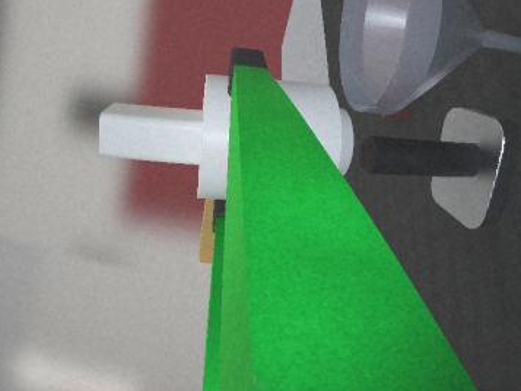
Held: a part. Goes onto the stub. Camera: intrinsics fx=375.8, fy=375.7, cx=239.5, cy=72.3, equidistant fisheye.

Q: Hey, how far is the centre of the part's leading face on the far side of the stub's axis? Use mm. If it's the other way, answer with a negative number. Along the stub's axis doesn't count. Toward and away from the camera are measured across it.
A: -19.4
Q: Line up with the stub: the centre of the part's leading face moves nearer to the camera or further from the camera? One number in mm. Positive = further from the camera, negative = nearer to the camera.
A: 19.4
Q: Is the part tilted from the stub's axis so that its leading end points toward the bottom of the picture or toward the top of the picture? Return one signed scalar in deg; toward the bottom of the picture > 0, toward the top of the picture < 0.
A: -3
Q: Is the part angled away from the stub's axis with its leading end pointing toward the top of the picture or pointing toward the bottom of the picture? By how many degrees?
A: Up, 3°
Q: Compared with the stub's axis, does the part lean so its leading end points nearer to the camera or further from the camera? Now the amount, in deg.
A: Further, 5°
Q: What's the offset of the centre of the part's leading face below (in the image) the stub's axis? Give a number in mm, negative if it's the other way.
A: -3.7
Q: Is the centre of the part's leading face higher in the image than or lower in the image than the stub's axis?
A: Higher
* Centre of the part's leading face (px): [339, 143]
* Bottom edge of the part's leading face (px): [337, 177]
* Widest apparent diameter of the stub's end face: 29 px
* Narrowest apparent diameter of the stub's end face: 10 px
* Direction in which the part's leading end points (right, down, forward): [0.99, 0.08, 0.11]
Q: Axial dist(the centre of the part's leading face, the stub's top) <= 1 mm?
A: No
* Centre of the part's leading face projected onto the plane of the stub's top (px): [382, 146]
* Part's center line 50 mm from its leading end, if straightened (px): [208, 129]
